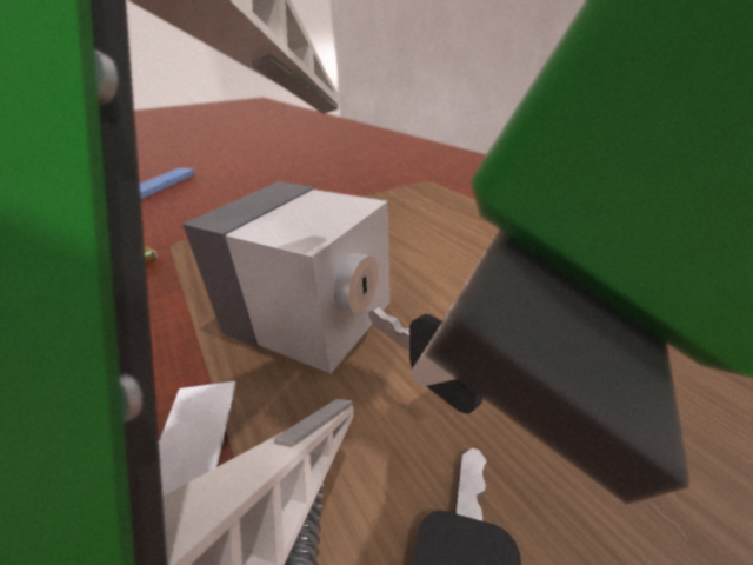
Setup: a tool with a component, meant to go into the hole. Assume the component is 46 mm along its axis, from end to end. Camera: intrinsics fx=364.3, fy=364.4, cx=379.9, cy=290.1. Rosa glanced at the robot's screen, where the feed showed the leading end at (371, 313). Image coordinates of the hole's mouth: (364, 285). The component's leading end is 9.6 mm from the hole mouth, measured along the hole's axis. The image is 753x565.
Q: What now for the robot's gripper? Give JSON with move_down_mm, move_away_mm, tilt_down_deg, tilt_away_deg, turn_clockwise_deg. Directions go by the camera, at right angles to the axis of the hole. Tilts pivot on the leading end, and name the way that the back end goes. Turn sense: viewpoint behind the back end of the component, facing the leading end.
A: {"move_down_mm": -9.0, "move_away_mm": 8.2, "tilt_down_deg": -13, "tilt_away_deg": 18, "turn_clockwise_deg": 0}
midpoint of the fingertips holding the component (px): (427, 361)
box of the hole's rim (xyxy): [361, 274, 366, 295]
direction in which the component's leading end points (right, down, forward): [-0.64, -0.39, 0.66]
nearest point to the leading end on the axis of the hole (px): (387, 291)
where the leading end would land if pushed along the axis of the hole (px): (347, 306)
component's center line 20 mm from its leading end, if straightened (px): (425, 329)
